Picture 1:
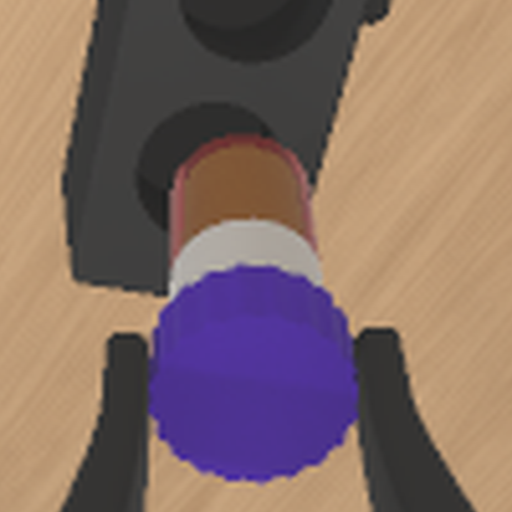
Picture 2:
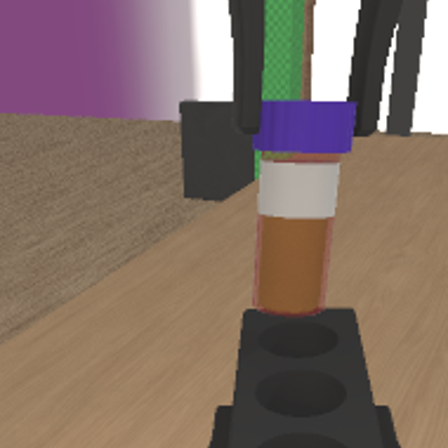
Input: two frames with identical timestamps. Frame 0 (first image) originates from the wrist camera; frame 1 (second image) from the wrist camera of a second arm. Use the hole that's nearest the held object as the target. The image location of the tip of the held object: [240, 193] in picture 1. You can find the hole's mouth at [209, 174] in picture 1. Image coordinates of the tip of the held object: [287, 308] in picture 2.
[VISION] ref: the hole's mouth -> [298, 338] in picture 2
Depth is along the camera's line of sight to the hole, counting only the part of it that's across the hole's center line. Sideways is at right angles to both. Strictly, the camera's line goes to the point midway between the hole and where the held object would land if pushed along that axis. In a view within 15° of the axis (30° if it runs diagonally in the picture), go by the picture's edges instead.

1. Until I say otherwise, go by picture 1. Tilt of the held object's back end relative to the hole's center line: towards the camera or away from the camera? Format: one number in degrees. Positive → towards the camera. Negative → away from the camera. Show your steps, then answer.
Tip at [240, 193]
50 mm back along its center line: [250, 356]
If it were straight, that would be at [290, 309]
The difference has a component of 31.2 px away from the camera
At about 6.18 px/mm, that's 31.2 / 6.18 = 5.0 mm
Its back end leans asin(5.0 / 50) = 6° that way, so its tip points towards the camera
Final answer: -6
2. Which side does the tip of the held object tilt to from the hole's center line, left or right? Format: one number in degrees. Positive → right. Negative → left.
9
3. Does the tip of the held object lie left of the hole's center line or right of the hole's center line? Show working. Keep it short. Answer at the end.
Tip at [240, 193], hole at [209, 174]
Gap along the axis ≈ 11.9 mm
Pushed straight in, it lands at [230, 171]
Its miss has a component of 20.1 px right
Scale that way ≈ 5.6 px/mm
Offset = 20.1 / 5.6 = 3.6 mm
Final answer: right
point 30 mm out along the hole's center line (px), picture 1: [233, 233]
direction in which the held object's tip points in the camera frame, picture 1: [0.10, -0.57, 0.81]
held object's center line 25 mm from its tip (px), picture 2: [294, 229]
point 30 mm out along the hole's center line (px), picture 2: [299, 253]
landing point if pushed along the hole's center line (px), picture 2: [287, 340]
